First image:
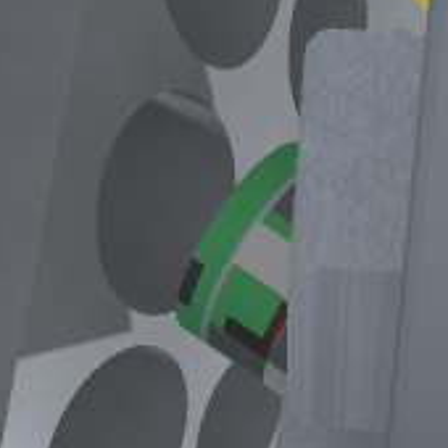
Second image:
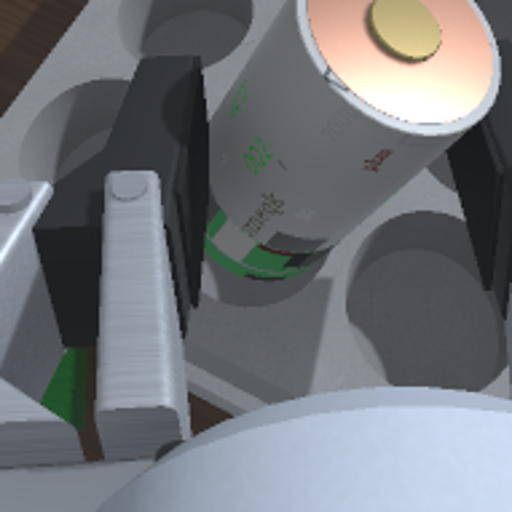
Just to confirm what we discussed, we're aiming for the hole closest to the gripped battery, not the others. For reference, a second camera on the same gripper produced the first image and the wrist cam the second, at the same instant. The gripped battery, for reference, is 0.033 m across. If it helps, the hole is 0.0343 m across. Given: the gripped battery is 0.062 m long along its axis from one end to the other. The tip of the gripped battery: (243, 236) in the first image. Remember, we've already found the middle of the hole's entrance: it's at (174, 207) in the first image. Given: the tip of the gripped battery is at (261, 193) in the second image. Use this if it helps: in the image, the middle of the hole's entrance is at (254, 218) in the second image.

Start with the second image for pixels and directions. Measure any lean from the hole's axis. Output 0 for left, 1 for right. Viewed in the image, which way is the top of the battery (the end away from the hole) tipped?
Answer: 1

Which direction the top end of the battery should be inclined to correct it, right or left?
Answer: It should be inclined to the left.

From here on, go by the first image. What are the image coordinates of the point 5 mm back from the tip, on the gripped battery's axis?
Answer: (270, 255)

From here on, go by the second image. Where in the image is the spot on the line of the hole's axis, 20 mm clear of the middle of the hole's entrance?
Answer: (247, 181)

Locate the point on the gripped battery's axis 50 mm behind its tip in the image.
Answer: (370, 66)

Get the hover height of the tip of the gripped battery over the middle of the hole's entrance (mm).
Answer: 11.8 mm

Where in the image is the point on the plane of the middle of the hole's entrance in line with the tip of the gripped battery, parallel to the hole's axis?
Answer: (265, 214)

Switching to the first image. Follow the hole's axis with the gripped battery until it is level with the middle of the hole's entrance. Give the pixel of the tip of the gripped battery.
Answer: (177, 220)

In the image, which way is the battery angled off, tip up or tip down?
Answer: Tip up
